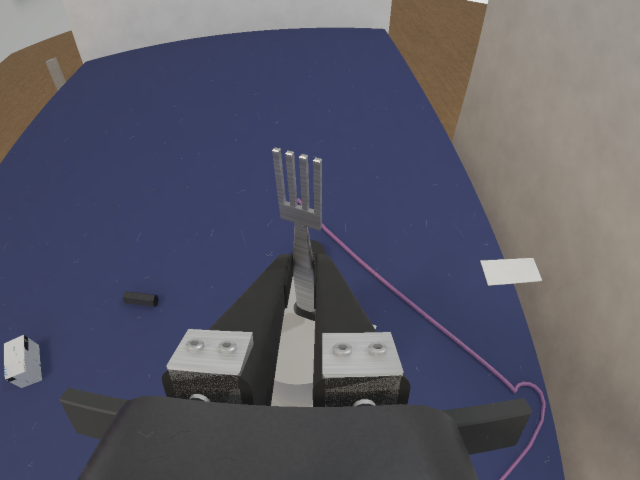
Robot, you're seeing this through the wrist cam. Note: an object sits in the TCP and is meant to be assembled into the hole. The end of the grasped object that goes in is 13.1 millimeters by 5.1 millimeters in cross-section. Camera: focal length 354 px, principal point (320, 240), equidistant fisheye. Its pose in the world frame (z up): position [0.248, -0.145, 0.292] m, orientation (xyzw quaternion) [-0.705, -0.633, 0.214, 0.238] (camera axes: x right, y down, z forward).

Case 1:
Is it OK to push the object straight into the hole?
Yes. It's lined up and straight, so slide it straight in.
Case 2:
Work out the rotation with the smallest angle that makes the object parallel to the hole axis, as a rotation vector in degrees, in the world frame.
[0, 0, 0]
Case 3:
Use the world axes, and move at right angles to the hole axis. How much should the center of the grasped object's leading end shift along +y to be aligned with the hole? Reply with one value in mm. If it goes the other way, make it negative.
+1.2
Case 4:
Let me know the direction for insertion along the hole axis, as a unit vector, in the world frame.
[0.00, 0.00, -1.00]
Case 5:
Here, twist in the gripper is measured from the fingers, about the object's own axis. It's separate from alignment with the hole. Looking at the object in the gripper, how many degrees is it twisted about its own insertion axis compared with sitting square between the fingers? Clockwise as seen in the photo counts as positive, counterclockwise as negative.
22°
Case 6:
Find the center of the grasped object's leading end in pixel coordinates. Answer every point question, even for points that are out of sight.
(307, 308)
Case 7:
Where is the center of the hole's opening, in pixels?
(308, 309)
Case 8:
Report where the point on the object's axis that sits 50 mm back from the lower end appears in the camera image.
(303, 265)
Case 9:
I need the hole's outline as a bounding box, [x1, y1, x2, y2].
[293, 298, 324, 320]
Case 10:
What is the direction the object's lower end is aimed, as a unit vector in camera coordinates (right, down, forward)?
[0.00, 0.60, 0.80]
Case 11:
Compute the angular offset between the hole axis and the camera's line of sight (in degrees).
26°
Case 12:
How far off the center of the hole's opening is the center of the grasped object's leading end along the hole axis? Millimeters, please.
6.8 mm
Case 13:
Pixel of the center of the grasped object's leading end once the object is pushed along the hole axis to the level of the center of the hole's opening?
(307, 313)
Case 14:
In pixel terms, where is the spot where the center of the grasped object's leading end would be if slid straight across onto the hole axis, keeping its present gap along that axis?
(308, 304)
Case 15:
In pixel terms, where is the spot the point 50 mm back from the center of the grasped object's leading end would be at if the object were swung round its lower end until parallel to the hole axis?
(303, 264)
